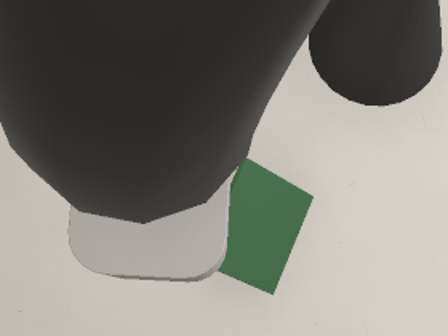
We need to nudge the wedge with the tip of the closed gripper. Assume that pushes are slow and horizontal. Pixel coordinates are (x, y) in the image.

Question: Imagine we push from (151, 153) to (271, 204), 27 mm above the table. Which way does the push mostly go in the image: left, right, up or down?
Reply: right

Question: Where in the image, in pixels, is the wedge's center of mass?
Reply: (247, 223)

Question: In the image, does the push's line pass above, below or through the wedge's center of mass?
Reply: Above it

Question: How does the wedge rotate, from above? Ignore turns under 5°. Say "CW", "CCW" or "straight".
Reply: CW
